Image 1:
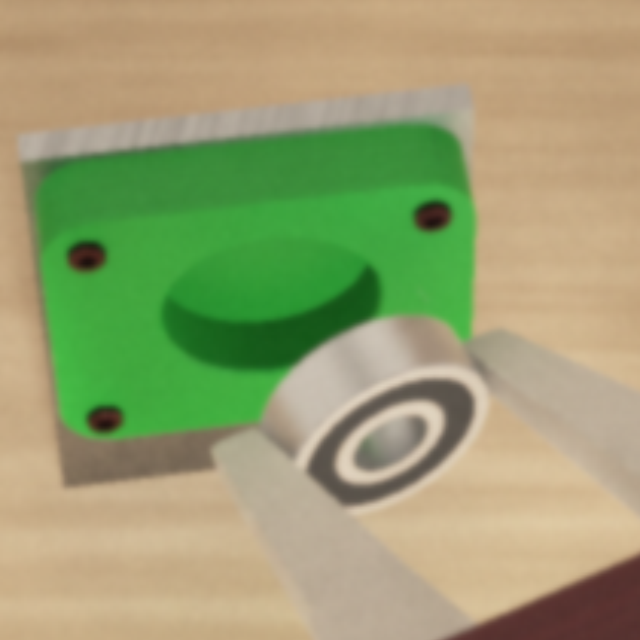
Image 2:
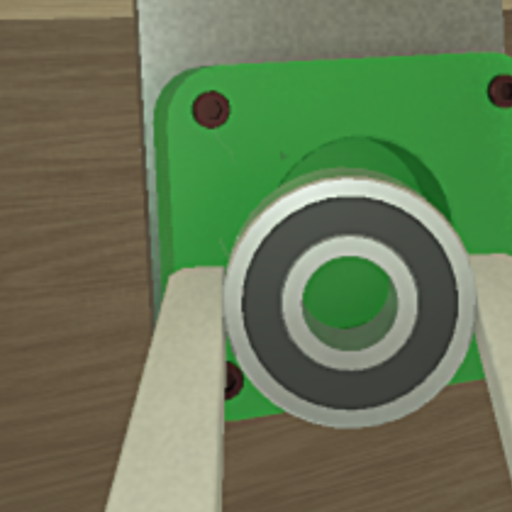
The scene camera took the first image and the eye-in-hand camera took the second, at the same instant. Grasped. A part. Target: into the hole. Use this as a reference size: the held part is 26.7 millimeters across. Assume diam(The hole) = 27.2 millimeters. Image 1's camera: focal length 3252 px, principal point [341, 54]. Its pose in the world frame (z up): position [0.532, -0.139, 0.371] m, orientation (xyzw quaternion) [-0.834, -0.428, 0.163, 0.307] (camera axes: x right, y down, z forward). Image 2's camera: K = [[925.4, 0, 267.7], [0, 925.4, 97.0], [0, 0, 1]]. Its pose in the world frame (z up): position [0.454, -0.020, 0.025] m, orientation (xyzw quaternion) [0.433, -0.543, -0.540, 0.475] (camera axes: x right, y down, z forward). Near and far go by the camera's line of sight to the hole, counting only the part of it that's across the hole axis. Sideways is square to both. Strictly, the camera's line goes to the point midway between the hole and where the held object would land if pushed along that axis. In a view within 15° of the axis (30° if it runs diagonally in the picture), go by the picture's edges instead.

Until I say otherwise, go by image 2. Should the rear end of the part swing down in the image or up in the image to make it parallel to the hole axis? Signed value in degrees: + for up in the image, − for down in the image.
9
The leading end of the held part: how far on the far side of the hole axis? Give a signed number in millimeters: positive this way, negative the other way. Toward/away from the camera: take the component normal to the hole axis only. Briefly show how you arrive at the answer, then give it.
Image 2: leading end at [344, 284], hole at [362, 241]
Image 1: leading end at [360, 392], hole at [271, 308]
Let g be the gap along the axis, d the offset away from image 2's camera, and s the offset downward in image 2
s ≈ 5.7 mm
In image 2 it looks -0.1 mm out along the axis: 0.43 g + 0.9 d - 0.05 s = -0.1
In image 1 it looks 11.6 mm out along the axis: 0.81 g - 0.33 d - 0.49 s = 11.6
Solving: g = 14.9 mm, d = -6.9 mm
Answer: -6.9
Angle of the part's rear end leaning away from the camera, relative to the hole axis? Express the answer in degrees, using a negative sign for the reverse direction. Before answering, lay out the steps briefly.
Leading end at [344, 284]
10 mm back along its center line: [351, 308]
If it were straight, that would be at [381, 305]
The difference has a component of 23.7 px towards the camera
At about 8.82 px/mm, that's 23.7 / 8.82 = 2.7 mm
Its rear end leans asin(2.7 / 10) = 16° that way, so its leading end points away from the camera
Answer: -16
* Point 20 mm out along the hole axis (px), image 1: [293, 443]
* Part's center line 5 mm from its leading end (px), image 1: [378, 423]
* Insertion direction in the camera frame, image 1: [-0.14, -0.75, 0.65]
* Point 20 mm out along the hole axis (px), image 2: [434, 271]
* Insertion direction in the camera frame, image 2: [-0.30, -0.02, 0.95]
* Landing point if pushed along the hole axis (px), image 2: [300, 260]
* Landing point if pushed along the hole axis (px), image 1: [342, 292]
